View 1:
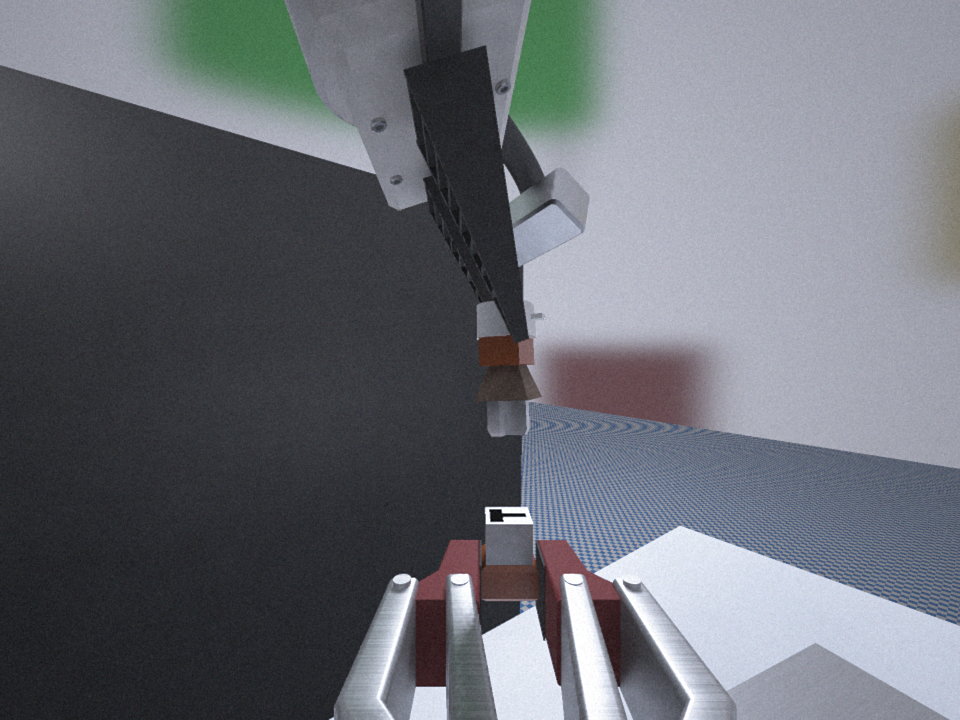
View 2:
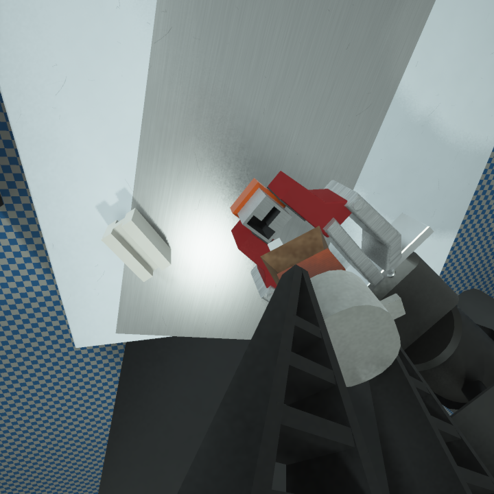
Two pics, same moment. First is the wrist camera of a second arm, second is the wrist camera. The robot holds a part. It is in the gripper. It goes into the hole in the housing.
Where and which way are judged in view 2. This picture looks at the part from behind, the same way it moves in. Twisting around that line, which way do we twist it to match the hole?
Counterclockwise.
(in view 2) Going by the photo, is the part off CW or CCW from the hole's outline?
It's off 22° CW.
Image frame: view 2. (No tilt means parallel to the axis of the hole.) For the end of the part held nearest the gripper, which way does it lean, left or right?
left
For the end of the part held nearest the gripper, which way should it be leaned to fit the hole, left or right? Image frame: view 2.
right
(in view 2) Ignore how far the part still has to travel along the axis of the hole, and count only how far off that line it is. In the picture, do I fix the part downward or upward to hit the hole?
Fix it downward in the picture.
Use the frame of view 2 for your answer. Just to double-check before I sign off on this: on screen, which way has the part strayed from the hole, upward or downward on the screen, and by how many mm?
Upward, 1 mm
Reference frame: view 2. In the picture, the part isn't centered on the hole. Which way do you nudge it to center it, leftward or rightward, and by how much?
Leftward, 1 mm
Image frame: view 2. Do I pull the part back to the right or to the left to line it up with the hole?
left
